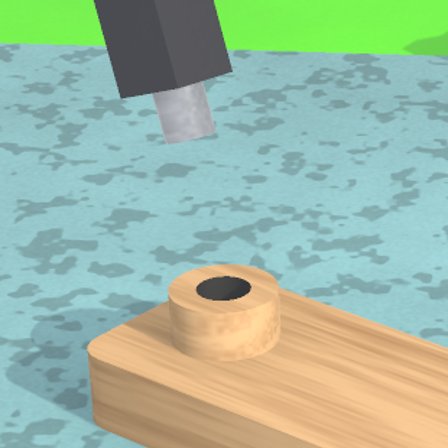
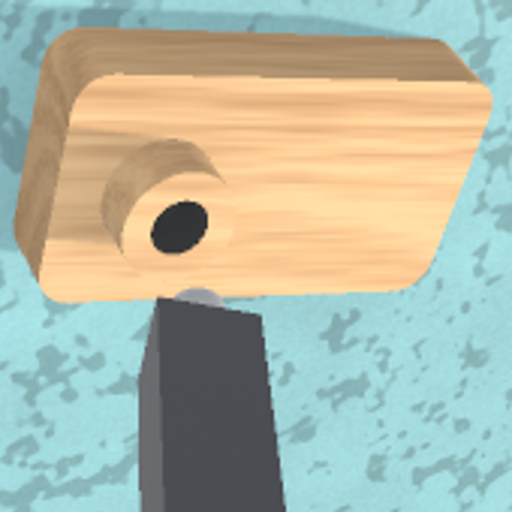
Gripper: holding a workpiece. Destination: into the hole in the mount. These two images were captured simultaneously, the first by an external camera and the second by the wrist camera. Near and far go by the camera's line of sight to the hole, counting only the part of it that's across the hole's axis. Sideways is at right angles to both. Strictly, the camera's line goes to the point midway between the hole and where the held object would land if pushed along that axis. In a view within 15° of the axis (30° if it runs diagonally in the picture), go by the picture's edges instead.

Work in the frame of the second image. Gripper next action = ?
Tilt the workpiece's back end 13 degrees to the right and 18 degrees further from the camera, pivoting on its tip. Move the workpiece 3.3 mm to the right and 5.2 mm further from the camera. Then slide it straight in.
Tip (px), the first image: [191, 137]
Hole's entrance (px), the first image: [223, 288]
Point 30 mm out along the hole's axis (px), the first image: [211, 63]
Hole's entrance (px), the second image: [179, 228]
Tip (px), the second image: [196, 314]
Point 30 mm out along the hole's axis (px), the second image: [288, 399]
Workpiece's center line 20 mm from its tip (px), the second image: [203, 422]
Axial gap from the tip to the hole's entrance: 18.1 mm
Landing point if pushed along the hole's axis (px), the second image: [134, 213]
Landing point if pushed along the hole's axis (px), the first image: [199, 270]
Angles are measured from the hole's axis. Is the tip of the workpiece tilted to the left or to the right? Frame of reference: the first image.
The tip is tilted to the right.
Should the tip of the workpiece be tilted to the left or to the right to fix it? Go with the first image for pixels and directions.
The tip should be tilted to the left.
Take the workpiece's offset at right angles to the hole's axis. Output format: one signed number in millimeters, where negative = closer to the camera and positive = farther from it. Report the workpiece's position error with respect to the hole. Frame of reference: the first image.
5.5
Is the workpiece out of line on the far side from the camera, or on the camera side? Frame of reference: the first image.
On the far side from the camera, 5.5 mm.
